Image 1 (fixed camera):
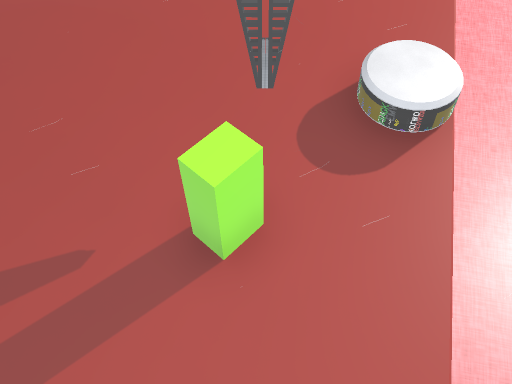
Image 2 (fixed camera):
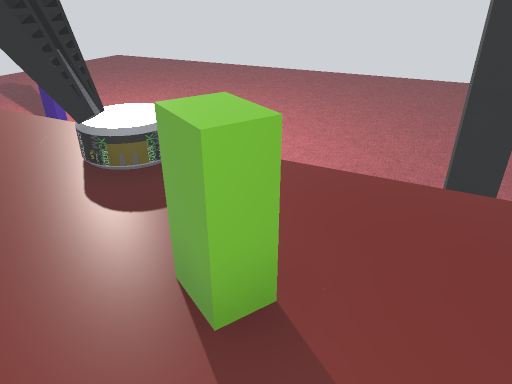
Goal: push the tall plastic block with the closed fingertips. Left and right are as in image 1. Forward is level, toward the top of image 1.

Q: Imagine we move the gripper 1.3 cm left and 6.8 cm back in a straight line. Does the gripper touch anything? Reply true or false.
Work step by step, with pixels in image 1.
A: Path of the gripper's tip: (264, 87) to (246, 160)
Height above the table: 7.2 cm to 7.2 cm
After 5.6 cm, a finger hits the tall plastic block at (241, 147).
Answer: true
